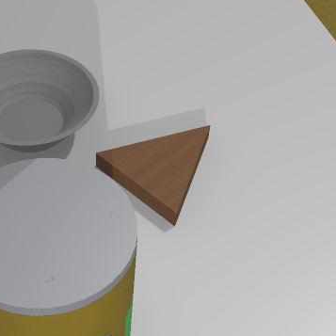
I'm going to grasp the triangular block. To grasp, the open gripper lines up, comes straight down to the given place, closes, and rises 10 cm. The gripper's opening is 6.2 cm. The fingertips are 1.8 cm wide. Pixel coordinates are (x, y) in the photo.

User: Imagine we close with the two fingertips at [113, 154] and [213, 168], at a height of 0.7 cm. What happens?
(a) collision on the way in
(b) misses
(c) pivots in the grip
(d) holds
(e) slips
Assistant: a
